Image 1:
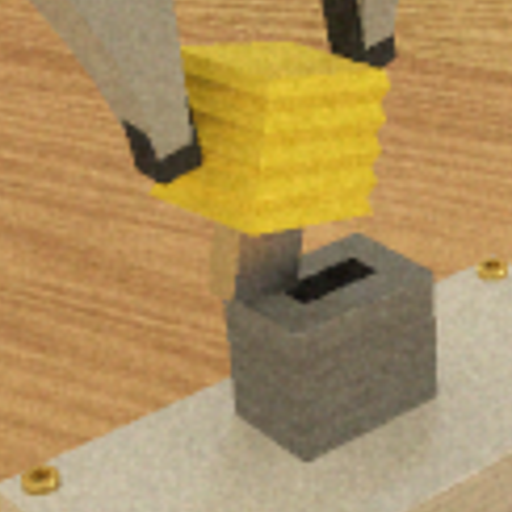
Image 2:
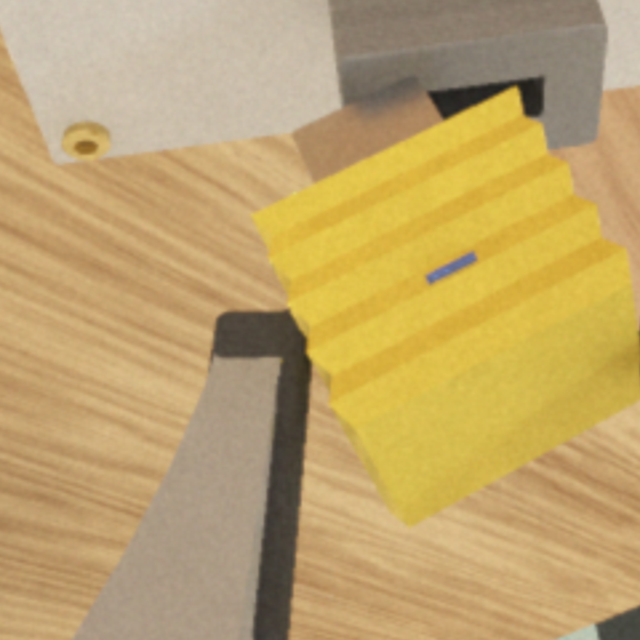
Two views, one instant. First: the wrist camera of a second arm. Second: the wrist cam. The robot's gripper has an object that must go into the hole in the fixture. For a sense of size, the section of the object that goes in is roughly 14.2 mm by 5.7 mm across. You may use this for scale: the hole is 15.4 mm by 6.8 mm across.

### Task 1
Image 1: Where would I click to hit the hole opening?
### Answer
(328, 280)

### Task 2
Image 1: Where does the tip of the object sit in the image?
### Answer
(252, 291)

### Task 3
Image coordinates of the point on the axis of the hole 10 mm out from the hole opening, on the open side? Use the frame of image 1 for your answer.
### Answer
(324, 226)

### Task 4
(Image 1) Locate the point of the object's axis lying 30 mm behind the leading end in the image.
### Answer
(273, 106)

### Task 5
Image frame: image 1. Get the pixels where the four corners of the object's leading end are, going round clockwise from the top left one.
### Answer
(209, 292), (270, 279), (294, 289), (233, 303)

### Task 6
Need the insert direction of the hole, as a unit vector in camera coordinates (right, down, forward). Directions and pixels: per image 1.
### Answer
[0.02, 0.85, 0.52]

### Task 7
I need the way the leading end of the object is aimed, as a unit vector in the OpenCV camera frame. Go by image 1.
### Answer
[-0.15, 0.93, 0.32]

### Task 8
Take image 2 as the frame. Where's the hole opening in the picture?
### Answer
(475, 105)

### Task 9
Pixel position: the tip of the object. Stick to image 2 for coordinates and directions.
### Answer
(358, 118)

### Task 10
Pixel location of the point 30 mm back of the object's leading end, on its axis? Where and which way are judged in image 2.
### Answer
(478, 342)

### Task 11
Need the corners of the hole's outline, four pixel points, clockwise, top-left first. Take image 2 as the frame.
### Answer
(404, 94), (545, 75), (543, 116), (407, 134)

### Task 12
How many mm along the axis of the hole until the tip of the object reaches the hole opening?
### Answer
2.0 mm

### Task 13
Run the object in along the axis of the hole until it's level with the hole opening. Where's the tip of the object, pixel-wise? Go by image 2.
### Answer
(356, 104)

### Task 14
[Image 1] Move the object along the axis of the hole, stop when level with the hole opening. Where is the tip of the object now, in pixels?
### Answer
(253, 301)

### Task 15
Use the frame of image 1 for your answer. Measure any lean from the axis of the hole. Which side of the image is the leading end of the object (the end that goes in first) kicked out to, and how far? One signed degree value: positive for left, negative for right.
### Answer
11°

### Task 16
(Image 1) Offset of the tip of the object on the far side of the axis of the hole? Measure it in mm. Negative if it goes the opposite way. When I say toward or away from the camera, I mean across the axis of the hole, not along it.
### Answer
-4.9

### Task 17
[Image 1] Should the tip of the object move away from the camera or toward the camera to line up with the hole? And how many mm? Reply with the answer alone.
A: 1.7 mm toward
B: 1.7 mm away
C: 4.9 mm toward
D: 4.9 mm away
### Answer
D

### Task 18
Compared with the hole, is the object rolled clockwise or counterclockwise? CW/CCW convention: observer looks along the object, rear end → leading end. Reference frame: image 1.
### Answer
counterclockwise

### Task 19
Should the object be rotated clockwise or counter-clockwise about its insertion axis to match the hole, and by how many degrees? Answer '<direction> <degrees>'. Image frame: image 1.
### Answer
clockwise 9

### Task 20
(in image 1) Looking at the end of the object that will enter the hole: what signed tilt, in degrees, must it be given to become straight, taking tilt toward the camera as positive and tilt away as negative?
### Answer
-11°

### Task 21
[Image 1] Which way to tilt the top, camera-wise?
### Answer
Toward the camera.

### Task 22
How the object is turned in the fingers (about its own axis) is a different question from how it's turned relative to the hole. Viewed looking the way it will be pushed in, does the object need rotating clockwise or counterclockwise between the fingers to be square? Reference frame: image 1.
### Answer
clockwise

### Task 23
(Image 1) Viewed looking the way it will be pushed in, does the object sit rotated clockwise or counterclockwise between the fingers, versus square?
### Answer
counterclockwise

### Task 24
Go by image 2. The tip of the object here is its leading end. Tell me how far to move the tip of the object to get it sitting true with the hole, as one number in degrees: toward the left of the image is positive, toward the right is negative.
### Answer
-16°

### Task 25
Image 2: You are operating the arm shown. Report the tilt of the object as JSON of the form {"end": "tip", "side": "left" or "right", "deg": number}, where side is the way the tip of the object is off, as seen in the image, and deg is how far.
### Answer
{"end": "tip", "side": "left", "deg": 16}
